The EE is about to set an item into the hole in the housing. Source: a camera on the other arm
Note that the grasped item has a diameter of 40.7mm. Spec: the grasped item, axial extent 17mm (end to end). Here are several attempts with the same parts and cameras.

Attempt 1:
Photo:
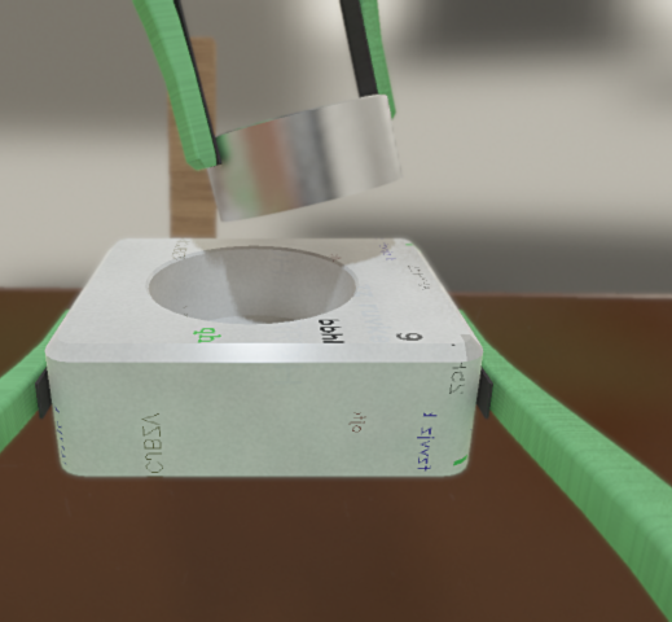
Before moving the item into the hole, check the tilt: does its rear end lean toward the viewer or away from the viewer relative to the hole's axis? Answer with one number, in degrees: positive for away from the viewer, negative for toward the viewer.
11
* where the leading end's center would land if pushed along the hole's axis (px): (308, 249)

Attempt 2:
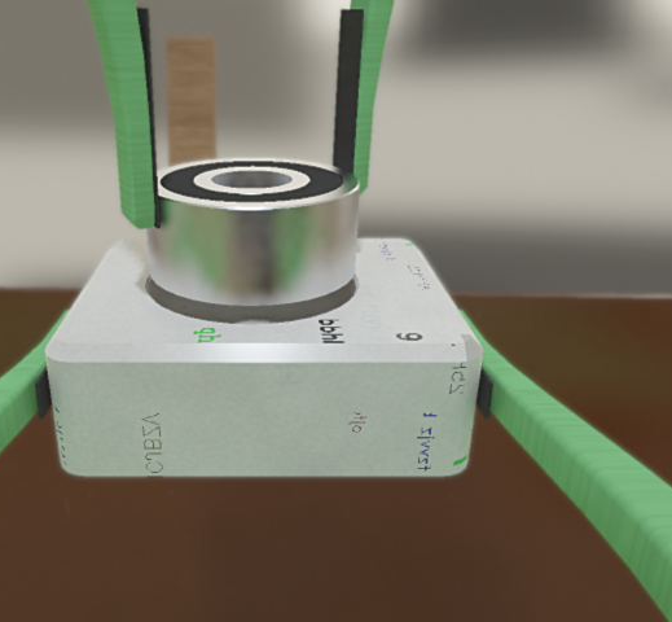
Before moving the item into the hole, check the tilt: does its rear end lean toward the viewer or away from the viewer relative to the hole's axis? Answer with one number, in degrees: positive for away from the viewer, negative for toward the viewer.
0
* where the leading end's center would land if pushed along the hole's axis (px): (252, 279)

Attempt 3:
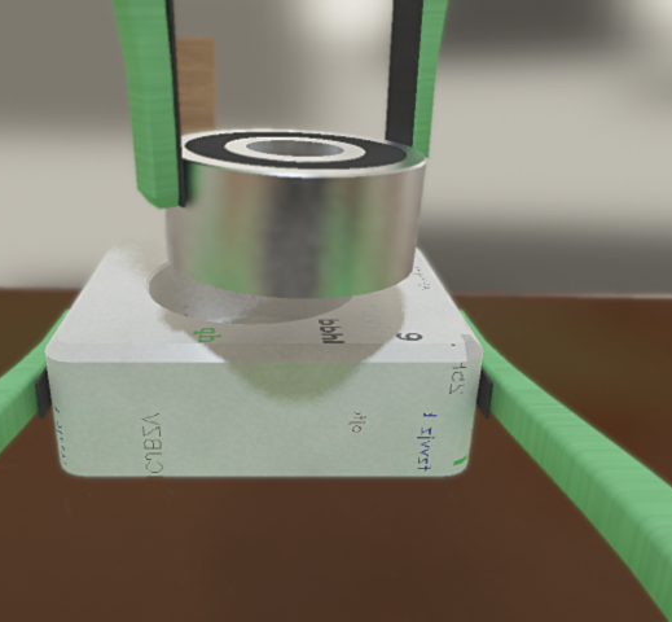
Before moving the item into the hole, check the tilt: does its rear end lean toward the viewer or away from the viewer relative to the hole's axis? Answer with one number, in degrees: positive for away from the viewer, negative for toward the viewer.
1
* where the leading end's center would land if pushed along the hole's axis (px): (288, 322)

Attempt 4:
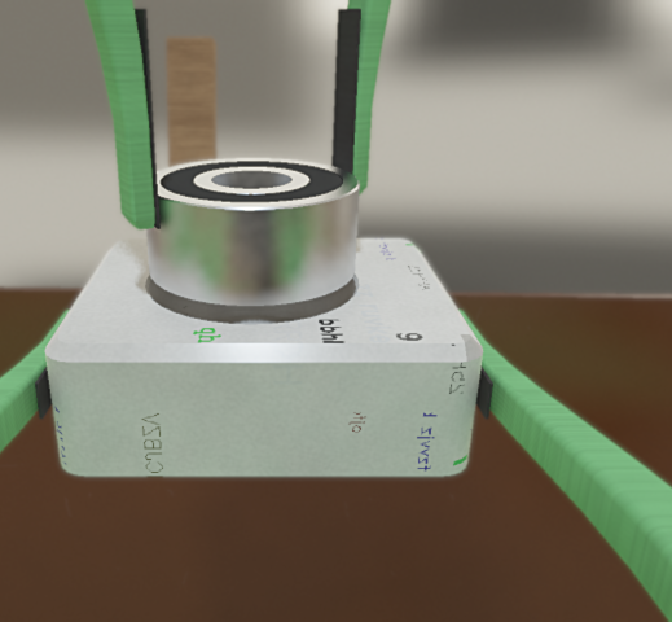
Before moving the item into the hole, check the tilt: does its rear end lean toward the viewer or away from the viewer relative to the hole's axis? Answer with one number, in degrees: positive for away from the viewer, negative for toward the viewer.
0
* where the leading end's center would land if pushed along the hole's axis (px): (252, 279)

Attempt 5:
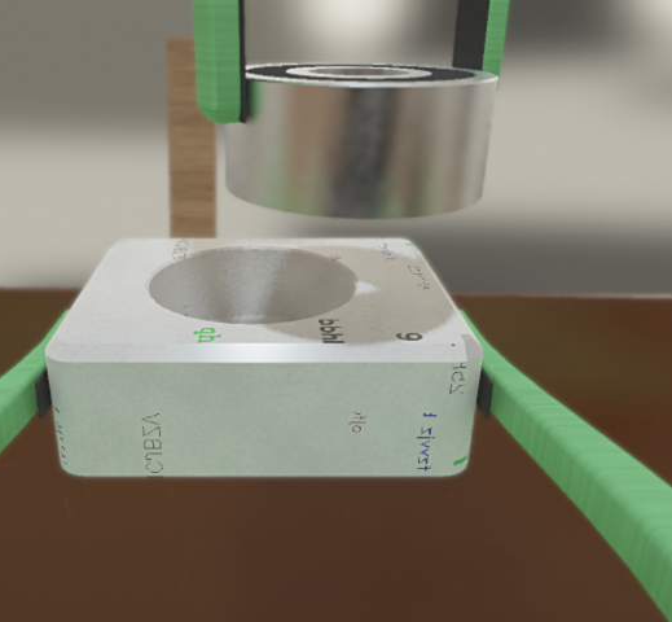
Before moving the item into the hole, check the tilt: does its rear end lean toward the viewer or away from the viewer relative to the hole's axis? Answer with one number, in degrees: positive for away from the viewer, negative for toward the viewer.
0
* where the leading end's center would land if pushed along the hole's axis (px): (344, 319)

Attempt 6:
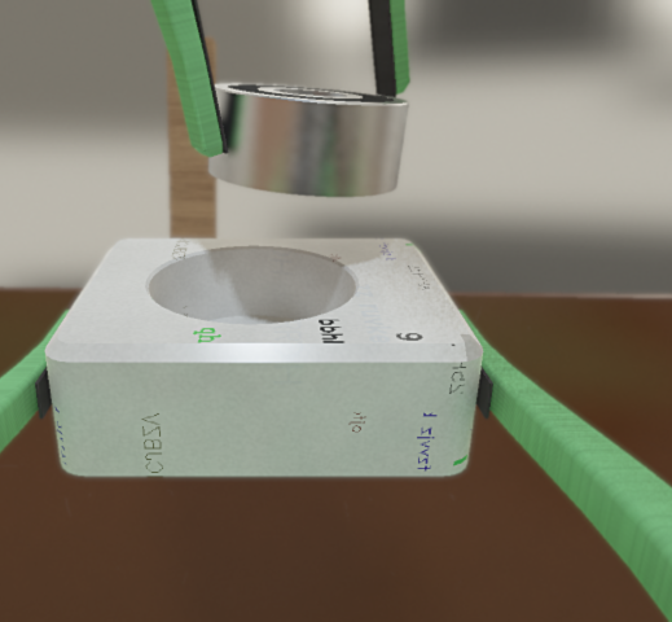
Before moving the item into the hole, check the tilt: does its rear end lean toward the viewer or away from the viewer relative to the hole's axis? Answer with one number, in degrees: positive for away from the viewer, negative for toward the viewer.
2
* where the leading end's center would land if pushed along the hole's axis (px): (300, 250)

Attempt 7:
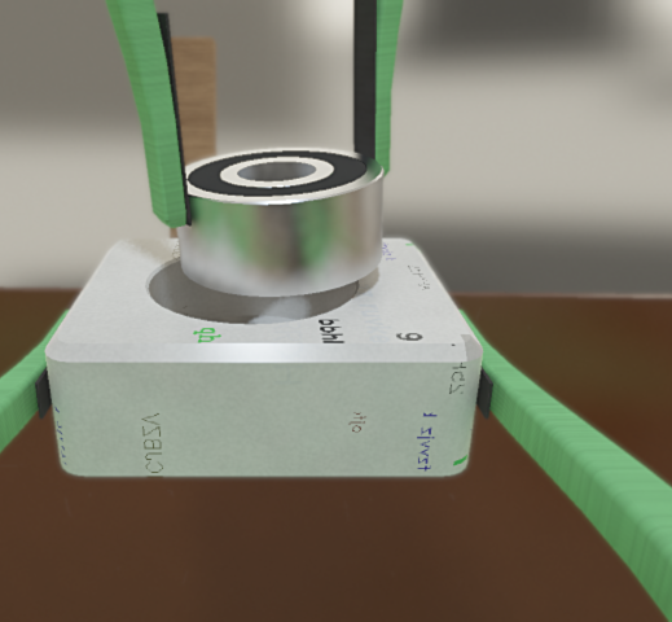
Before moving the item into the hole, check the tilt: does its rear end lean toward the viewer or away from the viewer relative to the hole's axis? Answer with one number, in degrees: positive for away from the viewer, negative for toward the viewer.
-2
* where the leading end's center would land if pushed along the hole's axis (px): (280, 273)
